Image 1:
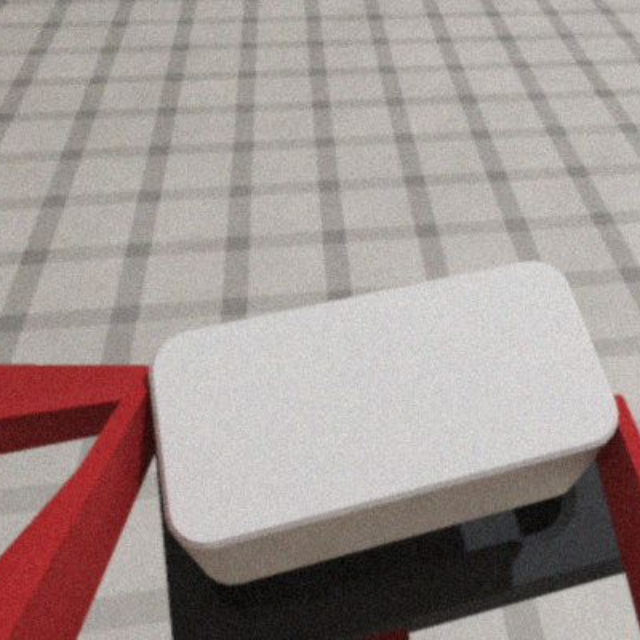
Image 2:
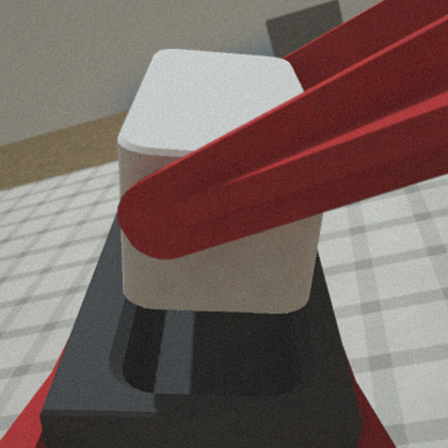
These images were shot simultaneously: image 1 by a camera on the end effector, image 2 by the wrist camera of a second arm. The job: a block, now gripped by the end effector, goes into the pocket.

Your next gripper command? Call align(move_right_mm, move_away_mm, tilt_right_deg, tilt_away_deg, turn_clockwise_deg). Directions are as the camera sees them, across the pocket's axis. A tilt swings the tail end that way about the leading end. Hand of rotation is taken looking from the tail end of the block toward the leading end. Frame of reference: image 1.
align(0.1, -0.4, 0, 1, 1)
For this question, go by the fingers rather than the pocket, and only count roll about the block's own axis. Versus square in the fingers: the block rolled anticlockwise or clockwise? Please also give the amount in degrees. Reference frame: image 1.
17 degrees anticlockwise
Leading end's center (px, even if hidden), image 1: (382, 447)
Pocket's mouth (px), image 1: (381, 475)
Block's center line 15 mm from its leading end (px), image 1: (385, 410)
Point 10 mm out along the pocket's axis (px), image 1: (382, 455)
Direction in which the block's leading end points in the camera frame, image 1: [-0.10, 0.51, 0.86]
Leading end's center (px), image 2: (217, 219)
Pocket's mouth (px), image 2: (216, 278)
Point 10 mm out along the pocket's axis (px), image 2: (219, 232)
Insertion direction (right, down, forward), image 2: [-0.08, 0.86, 0.50]
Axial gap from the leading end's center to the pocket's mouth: 12.6 mm
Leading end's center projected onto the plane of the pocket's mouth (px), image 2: (214, 277)
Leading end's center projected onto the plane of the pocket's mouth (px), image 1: (381, 473)
